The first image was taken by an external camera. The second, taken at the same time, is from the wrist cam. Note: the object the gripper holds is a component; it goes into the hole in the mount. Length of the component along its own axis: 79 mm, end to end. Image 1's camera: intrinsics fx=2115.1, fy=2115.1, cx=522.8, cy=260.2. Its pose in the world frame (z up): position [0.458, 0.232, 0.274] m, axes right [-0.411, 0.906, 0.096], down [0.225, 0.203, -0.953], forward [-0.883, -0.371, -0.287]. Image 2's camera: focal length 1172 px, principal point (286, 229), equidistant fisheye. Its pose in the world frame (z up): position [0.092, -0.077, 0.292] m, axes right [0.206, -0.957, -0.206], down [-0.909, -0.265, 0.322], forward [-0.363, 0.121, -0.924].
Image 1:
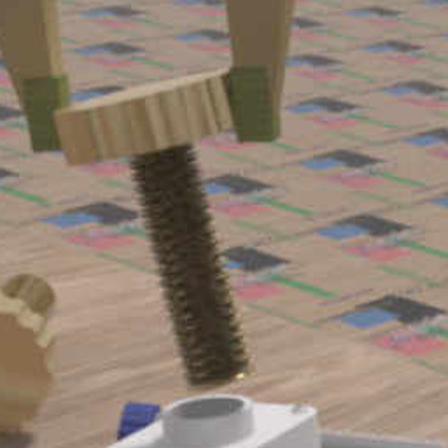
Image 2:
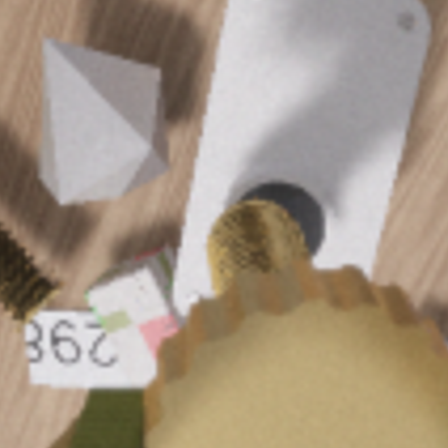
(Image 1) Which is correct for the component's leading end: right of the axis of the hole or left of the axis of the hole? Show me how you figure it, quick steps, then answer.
Tip at (221, 380), hole at (206, 407)
Gap along the axis ≈ 7.3 mm
Pushed straight in, it lands at (224, 406)
Its miss has a component of 17.6 px right
Scale that way ≈ 3.8 px/mm
Offset = 17.6 / 3.8 = 4.6 mm
Answer: Right

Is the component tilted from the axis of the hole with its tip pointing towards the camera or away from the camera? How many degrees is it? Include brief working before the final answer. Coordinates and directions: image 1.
If it were straight, the component would be seen about 75° from end-on
It's seen about 79° from end-on
Its tail end leans 79 - 75 = 4° away from the camera, so its tip points towards the camera
Answer: Towards, 4°

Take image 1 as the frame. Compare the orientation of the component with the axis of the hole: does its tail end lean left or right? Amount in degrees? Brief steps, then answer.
Tip at (221, 380)
50 mm back along its center line: (172, 199)
If it were straight, that would be at (200, 195)
The difference has a component of 27.7 px left
At about 3.88 px/mm, that's 27.7 / 3.88 = 7.1 mm
Its tail end leans asin(7.1 / 50) = 8° that way, so its tip points right
Answer: Left, 8°

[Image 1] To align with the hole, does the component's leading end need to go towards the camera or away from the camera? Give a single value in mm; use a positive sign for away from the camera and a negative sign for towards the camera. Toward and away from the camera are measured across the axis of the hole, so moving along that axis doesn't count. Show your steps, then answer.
Image 1: tip at (221, 380), hole at (206, 407)
Image 2: tip at (253, 243), hole at (277, 227)
Let g be the gap along the axis, d the offset away from image 1's camera, and s the offset to the right in image 1
s ≈ 4.6 mm
In image 1 it looks 6.7 mm out along the axis: 0.96 g + 0.26 d = 6.7
In image 2 it looks 3.5 mm out along the axis: 0.37 g + 0.83 d + 0.42 s = 3.5
Solving: g = 7.4 mm, d = -1.4 mm
Answer: +1.4
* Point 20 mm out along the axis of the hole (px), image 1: (198, 335)
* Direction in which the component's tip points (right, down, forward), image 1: [0.23, 0.96, 0.18]
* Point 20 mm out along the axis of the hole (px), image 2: (274, 266)
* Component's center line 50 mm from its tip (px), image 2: (286, 358)
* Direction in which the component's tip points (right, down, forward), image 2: [-0.13, -0.36, 0.92]
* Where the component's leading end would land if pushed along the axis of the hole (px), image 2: (254, 230)

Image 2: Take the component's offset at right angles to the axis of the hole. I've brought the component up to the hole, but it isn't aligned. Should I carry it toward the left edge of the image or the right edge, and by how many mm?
The right edge, 4.7 mm

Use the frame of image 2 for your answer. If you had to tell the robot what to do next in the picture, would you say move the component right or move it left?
I'd say move it right.
